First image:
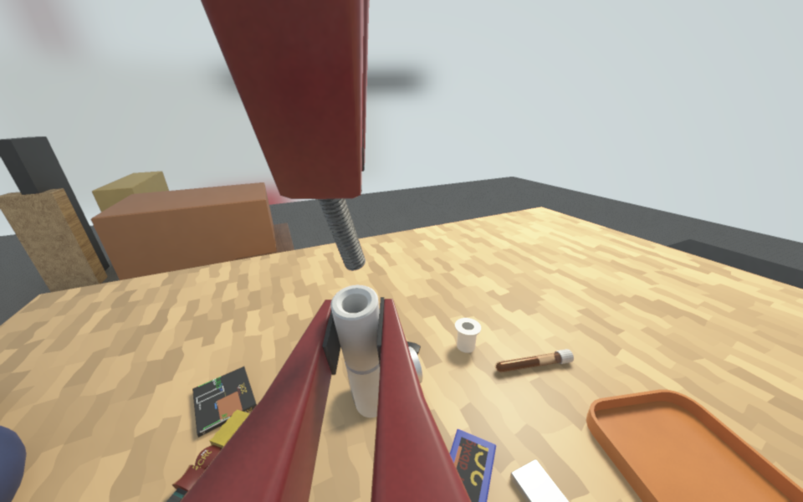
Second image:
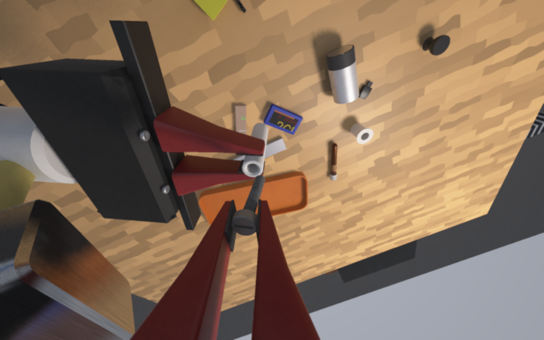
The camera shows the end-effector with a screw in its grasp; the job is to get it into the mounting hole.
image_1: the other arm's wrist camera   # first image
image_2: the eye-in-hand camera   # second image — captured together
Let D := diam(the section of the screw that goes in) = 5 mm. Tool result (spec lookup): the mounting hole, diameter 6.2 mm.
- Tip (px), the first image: [355, 263]
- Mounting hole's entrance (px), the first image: [354, 300]
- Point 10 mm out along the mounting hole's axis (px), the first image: [348, 267]
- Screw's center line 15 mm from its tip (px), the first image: [335, 210]
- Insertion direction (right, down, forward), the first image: [0.03, 0.80, 0.60]
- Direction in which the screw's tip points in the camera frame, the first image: [0.16, 0.73, 0.66]
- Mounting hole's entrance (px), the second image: [252, 169]
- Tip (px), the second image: [260, 179]
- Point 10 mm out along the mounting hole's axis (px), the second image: [249, 181]
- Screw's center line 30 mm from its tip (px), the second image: [245, 223]
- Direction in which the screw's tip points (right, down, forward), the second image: [0.14, -0.47, 0.87]
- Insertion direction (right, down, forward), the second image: [0.05, -0.59, 0.81]
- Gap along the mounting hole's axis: 7.0 mm
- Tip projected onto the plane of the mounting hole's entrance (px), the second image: [261, 170]
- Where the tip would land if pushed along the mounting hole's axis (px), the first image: [358, 285]

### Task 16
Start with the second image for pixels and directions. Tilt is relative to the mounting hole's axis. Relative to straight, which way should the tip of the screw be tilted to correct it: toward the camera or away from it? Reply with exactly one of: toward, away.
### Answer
toward

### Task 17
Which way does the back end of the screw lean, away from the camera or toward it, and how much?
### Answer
Toward the camera, 6 degrees.

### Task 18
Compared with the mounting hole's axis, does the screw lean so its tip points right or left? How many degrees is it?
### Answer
Right, 6°

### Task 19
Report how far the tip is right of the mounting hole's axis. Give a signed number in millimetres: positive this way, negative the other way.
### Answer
+4.8

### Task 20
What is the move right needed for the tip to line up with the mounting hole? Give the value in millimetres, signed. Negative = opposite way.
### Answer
-4.8

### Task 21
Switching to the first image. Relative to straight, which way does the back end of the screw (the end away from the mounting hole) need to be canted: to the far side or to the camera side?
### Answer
Far side

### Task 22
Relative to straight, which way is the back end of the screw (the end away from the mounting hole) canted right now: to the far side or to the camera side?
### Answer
Camera side

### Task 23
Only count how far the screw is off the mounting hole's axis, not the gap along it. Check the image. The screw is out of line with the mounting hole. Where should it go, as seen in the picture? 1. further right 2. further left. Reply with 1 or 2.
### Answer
2

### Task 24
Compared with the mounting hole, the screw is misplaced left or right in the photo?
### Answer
Right
